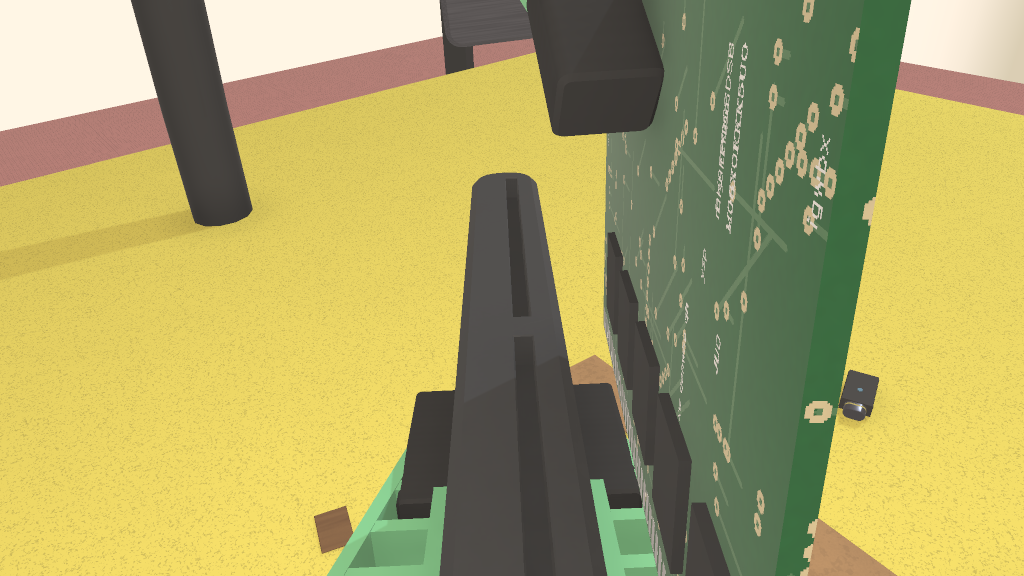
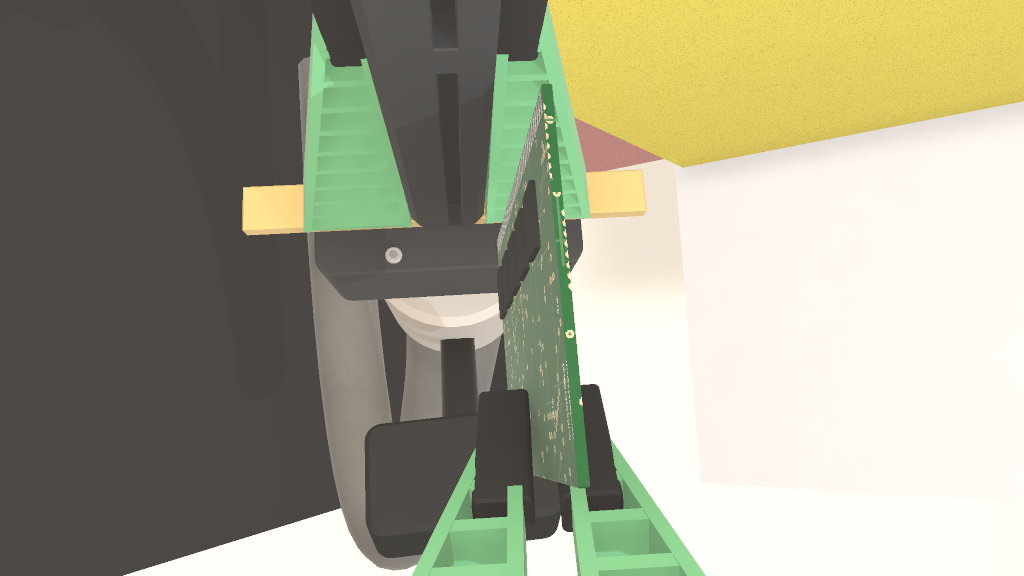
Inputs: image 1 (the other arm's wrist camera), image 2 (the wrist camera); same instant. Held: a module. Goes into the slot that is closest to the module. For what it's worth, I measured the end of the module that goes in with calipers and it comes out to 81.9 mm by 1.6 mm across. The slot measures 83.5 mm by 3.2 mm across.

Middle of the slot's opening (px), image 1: (536, 509)
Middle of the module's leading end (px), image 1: (644, 481)
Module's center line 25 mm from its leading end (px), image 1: (653, 289)
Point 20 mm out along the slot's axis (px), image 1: (531, 369)
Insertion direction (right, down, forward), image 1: [0.04, 0.90, 0.44]
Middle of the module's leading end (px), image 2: (516, 183)
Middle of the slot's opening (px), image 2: (452, 171)
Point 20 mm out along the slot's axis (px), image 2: (458, 267)
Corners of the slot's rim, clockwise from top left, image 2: (436, 76), (457, 75), (462, 225), (449, 225)
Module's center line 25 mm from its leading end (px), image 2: (526, 303)
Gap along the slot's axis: 3 mm
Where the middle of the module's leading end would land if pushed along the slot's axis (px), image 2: (515, 168)
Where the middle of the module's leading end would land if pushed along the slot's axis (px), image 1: (642, 502)

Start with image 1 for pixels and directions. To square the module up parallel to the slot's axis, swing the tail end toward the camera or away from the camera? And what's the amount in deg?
2.2° toward

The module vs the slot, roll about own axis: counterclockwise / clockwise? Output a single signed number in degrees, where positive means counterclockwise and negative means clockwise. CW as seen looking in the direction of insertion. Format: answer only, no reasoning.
-2.4

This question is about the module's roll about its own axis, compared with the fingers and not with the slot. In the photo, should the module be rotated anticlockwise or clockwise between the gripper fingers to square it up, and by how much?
It should be rotated 8.3° anticlockwise between the fingers.

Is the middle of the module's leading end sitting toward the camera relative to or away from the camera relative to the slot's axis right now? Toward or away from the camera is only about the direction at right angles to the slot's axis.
Away

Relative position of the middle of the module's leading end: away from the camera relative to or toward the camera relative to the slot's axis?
Away

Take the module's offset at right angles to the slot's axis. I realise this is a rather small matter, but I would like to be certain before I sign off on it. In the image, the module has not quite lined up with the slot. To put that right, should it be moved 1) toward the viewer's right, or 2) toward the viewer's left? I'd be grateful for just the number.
2

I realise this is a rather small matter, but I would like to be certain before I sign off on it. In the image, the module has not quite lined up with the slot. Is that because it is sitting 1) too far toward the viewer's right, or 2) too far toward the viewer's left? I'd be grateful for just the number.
1

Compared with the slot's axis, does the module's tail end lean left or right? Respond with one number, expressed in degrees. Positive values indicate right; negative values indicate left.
0.0
